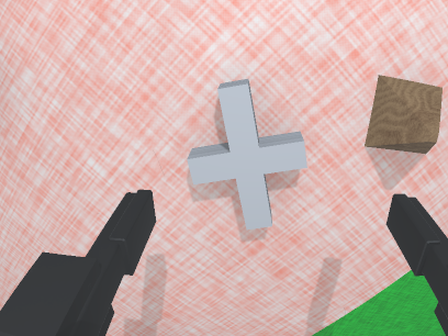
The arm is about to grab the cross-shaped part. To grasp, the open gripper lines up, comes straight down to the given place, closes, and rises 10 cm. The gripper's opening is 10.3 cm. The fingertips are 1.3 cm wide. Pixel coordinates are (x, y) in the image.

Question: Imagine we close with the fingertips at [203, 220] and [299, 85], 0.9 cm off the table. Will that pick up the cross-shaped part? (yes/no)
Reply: yes
